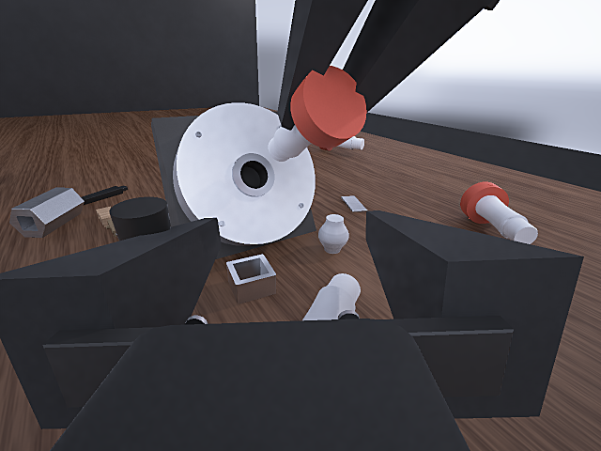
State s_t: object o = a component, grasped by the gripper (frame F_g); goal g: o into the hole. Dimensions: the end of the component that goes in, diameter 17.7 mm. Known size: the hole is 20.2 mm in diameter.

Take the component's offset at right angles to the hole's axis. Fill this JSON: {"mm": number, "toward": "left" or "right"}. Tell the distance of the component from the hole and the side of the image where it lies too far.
{"mm": 12, "toward": "right"}

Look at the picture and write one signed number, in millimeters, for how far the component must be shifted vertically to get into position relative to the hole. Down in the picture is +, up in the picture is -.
+15 mm
